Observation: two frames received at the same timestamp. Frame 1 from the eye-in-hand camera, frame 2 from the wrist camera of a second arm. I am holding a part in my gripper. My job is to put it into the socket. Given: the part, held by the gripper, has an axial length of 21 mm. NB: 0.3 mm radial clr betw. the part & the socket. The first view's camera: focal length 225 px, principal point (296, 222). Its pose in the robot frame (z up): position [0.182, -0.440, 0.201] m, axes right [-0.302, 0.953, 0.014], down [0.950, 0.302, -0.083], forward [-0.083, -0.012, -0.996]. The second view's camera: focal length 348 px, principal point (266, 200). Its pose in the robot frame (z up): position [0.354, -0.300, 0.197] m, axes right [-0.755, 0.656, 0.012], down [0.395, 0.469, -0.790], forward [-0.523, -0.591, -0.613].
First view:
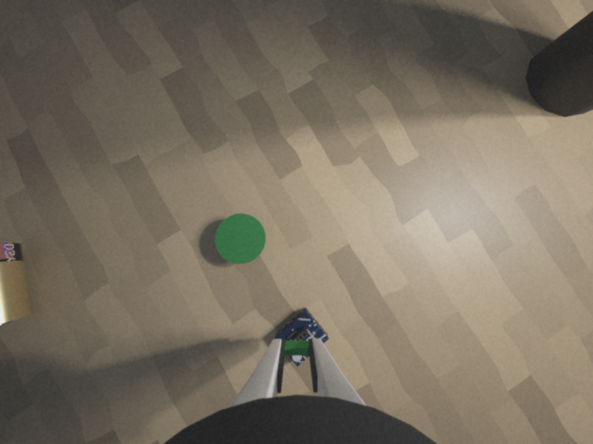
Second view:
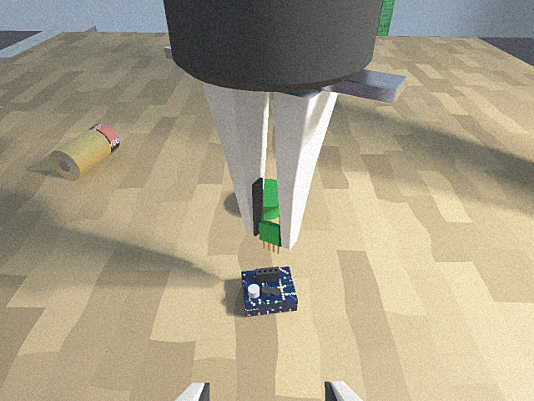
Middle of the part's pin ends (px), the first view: (298, 340)
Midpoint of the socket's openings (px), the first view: (298, 339)
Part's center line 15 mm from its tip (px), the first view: (296, 348)
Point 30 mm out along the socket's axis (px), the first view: (299, 360)
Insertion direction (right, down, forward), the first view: [-0.01, 0.08, 1.00]
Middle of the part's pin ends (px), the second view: (271, 250)
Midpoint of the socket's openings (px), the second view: (267, 270)
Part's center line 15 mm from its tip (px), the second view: (271, 231)
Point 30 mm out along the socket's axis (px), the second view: (268, 237)
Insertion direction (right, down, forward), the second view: [-0.01, 0.79, 0.61]
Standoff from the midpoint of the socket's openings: 13.4 mm
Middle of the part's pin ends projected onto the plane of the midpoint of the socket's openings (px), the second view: (270, 265)
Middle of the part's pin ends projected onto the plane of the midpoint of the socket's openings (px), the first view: (297, 332)
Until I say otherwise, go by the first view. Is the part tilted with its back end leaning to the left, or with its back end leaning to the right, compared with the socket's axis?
Left
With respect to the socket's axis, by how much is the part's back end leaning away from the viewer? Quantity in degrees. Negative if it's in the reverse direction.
-5.5
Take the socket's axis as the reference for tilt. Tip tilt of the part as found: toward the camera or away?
As found, the tip is tilted 5.5° away from the camera.
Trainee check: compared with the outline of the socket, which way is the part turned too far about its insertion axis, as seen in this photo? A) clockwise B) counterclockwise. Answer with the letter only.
A
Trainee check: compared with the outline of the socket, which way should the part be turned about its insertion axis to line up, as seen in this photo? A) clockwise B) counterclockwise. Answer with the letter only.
B
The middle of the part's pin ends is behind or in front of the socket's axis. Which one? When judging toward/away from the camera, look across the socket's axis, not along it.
In front
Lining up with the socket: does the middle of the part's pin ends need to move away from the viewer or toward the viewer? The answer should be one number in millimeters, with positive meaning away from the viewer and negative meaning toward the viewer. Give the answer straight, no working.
+5.2
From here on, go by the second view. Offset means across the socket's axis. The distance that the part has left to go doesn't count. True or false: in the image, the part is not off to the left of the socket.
True
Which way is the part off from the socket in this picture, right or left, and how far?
Right, 2.0 mm
